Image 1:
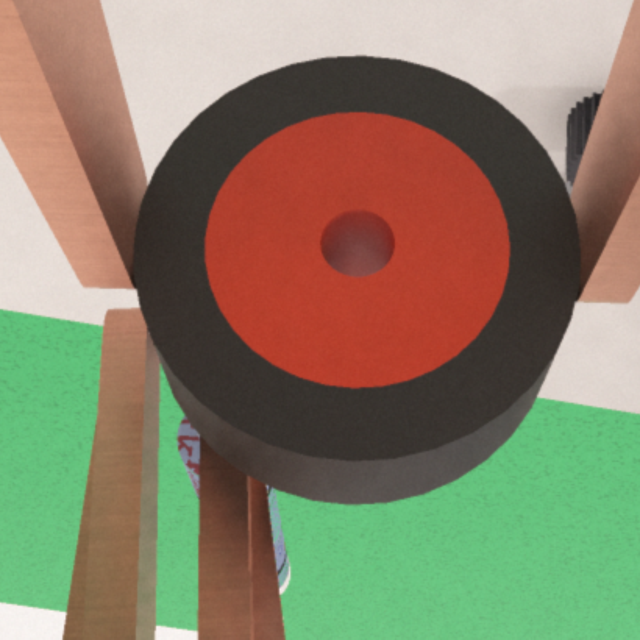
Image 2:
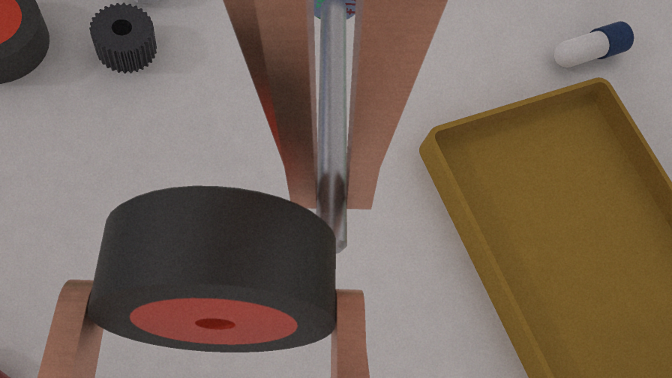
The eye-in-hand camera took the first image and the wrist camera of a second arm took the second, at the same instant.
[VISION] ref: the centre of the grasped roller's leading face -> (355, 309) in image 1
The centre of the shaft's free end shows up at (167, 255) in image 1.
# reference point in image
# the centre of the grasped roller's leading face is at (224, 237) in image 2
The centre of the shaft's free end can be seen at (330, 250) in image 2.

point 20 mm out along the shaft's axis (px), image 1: (140, 164)
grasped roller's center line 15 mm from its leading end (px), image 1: (357, 248)
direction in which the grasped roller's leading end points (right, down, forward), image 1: [-0.01, 0.43, 0.90]
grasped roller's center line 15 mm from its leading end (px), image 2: (216, 316)
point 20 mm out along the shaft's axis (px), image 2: (329, 352)
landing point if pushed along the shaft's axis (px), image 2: (224, 233)
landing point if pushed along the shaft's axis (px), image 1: (355, 312)

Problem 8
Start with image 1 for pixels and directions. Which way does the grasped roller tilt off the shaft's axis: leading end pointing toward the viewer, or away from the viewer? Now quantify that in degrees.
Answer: 0.0°

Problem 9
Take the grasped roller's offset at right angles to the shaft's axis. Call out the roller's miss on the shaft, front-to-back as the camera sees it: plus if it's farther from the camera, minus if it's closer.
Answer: -9.7 mm

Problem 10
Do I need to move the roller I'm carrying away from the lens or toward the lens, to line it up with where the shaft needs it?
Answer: I need to move it away from the lens.

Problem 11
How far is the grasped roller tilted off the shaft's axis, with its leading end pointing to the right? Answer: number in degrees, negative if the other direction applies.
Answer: 0.0
